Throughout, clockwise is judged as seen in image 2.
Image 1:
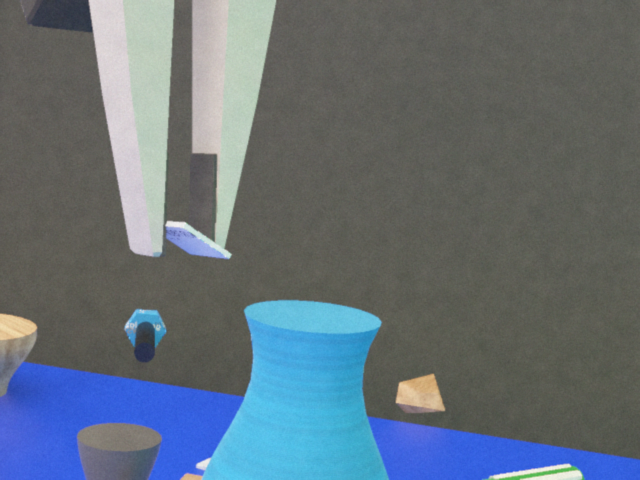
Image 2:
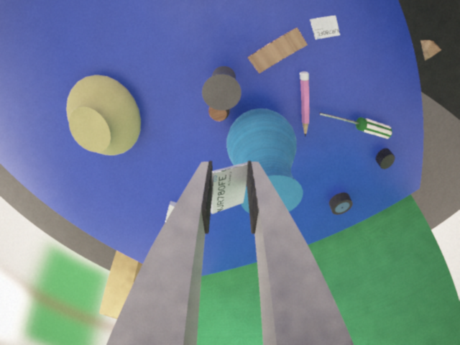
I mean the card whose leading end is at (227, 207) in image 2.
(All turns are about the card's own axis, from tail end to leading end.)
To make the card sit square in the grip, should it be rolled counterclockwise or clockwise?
clockwise

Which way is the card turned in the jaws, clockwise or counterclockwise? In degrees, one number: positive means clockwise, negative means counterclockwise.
-31.3
